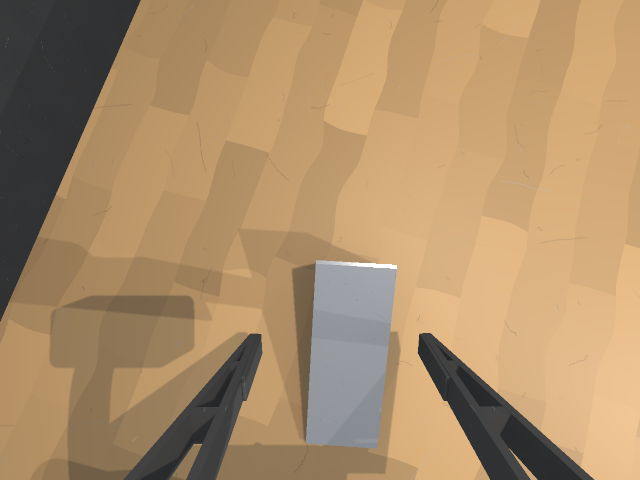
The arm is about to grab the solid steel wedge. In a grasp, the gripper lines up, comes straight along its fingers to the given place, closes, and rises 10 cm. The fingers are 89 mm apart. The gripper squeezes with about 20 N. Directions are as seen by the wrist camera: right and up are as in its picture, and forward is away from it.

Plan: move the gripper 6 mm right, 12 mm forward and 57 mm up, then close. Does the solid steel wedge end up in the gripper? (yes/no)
no
